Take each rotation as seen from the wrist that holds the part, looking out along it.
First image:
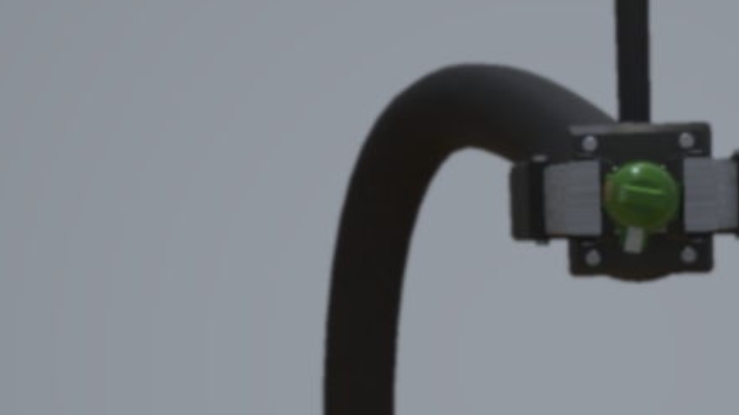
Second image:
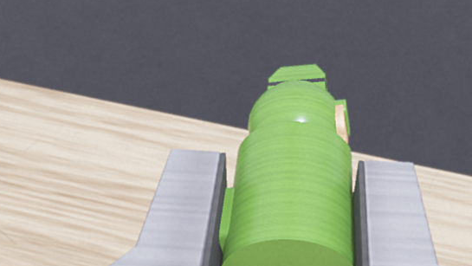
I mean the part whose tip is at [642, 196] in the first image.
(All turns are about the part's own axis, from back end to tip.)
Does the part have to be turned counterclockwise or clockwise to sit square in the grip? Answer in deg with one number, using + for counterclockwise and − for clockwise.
-11

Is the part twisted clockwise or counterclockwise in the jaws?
counterclockwise
